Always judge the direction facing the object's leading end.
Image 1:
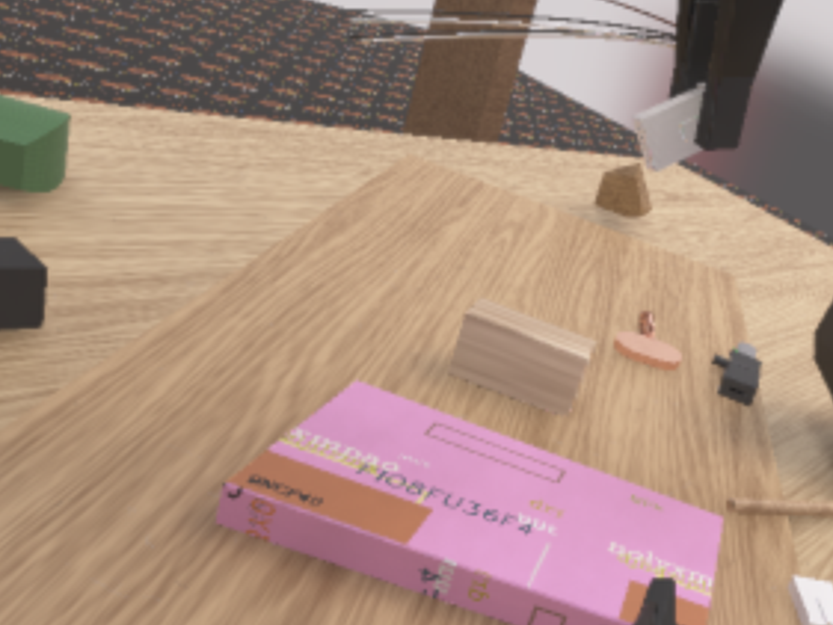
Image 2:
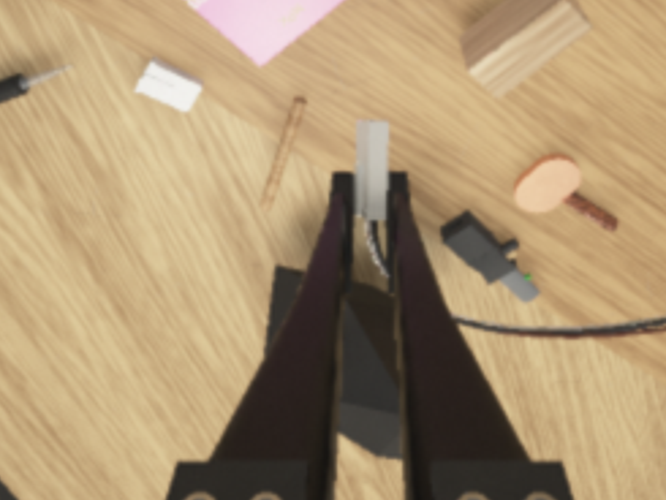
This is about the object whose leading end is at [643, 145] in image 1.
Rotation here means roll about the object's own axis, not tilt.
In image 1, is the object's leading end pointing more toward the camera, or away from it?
Toward
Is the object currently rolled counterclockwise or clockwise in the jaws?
Counterclockwise
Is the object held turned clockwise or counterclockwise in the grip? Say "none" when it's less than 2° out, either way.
Counterclockwise
